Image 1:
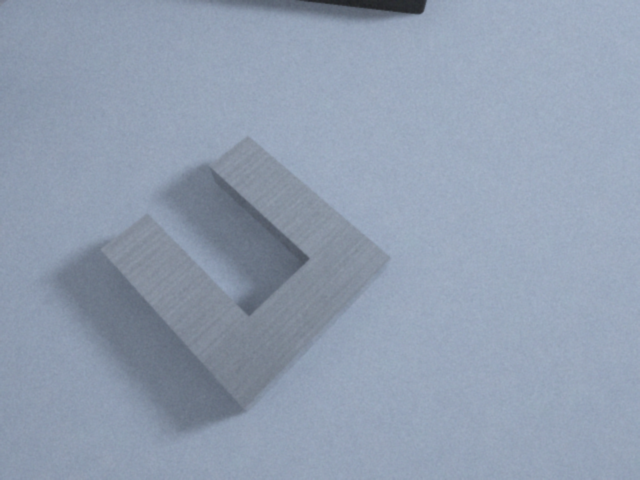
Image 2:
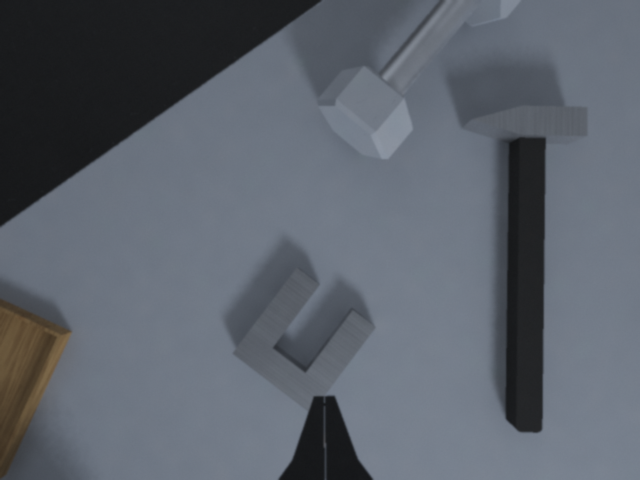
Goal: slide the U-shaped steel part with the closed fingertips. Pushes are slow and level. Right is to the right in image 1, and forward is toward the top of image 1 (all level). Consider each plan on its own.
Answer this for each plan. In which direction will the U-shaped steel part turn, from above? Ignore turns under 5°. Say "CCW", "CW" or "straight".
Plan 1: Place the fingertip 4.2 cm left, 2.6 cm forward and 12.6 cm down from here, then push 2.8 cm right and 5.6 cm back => CCW
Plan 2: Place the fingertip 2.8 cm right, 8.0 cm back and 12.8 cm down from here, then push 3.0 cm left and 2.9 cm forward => CW
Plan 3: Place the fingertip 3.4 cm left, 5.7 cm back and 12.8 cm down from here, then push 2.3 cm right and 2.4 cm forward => straight
